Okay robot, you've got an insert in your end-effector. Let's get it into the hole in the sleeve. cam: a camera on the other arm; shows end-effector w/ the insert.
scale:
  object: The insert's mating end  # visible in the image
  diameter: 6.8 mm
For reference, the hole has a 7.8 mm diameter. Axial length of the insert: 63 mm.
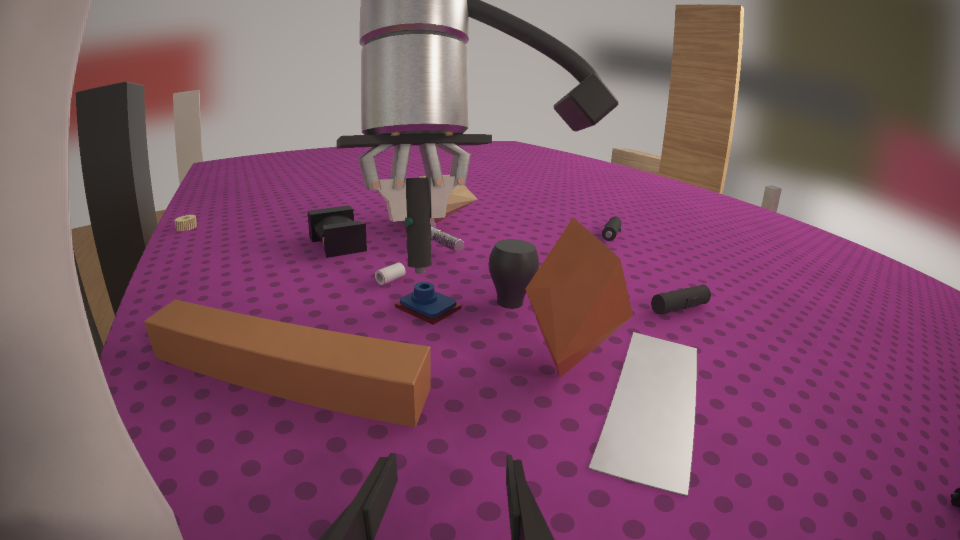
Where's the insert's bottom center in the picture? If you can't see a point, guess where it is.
(420, 272)
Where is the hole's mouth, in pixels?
(424, 286)
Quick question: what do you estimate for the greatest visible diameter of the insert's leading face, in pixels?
10 px
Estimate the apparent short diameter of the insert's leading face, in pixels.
2 px
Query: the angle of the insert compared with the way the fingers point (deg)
0°
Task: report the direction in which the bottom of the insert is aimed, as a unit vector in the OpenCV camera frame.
[0.02, 0.97, 0.24]
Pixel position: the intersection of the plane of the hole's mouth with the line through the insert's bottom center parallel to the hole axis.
(420, 288)
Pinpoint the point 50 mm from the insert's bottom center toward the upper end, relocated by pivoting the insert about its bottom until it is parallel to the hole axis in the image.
(420, 199)
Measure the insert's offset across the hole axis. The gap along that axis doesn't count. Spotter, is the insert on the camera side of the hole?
Yes
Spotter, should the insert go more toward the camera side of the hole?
No
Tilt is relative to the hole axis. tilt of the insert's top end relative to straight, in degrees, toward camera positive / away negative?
-10°
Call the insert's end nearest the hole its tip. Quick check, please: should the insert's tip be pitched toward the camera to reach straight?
No
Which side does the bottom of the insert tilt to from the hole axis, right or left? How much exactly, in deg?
Right, 3°
